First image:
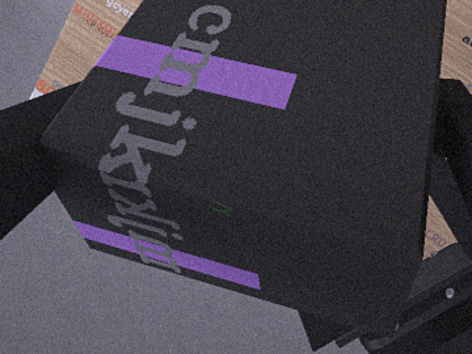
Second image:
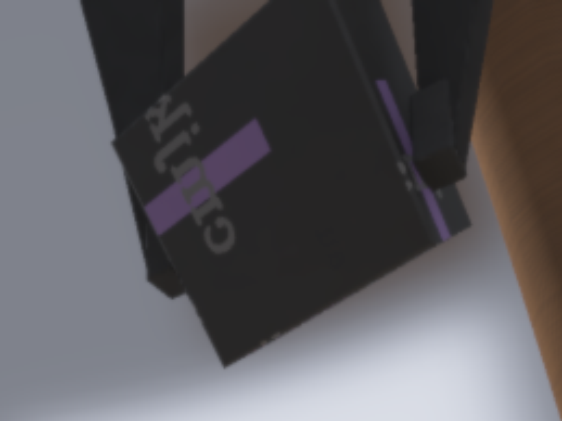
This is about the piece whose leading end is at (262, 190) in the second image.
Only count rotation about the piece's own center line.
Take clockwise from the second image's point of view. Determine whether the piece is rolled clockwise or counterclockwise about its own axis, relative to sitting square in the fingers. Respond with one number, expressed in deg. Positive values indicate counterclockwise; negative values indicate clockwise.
10.0
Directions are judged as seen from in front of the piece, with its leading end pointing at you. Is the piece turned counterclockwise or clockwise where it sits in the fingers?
counterclockwise
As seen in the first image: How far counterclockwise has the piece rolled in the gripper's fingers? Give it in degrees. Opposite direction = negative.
-10.0
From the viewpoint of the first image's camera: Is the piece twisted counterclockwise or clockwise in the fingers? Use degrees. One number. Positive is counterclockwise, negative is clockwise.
-10.0
